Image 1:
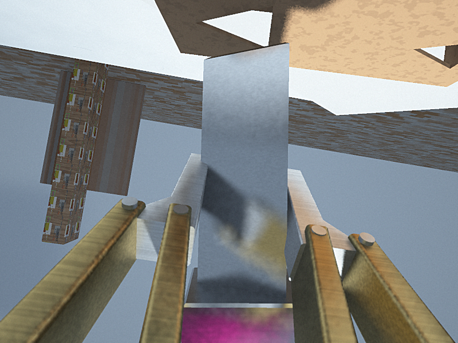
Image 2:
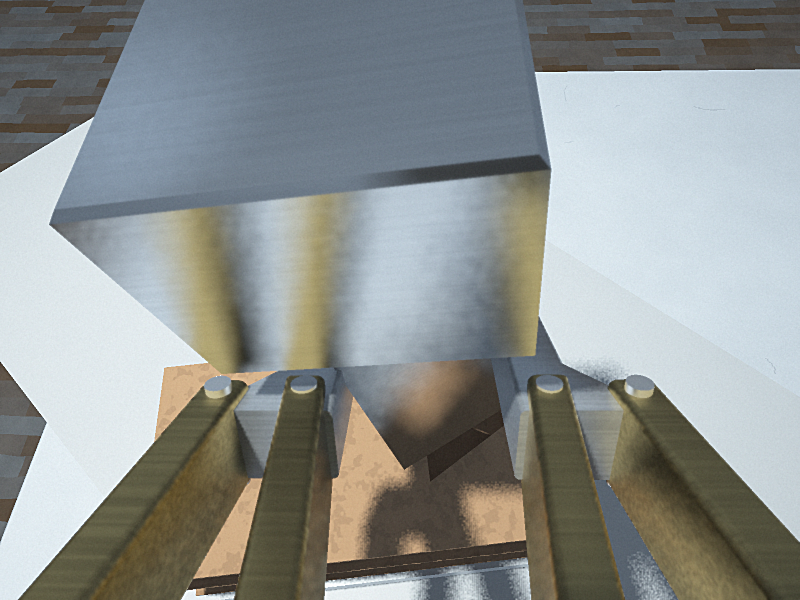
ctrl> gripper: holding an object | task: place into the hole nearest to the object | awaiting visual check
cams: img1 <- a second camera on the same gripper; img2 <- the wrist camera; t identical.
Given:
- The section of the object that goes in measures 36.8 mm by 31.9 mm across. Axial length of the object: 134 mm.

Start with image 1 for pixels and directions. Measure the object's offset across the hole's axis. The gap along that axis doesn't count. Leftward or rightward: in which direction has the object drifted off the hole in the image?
Rightward
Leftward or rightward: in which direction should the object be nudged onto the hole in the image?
Leftward
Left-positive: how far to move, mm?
6 mm
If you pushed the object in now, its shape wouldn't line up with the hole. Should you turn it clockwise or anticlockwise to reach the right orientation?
Turn it anticlockwise.
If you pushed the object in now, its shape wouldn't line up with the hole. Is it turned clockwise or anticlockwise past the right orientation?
It's turned clockwise past it.
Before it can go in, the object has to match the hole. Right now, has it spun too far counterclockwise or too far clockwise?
clockwise
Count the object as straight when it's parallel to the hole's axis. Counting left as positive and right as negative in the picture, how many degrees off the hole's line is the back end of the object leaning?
-7.5°
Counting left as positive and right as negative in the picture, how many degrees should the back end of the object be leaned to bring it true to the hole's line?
7.5°
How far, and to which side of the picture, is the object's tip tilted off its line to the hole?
7.5° to the left
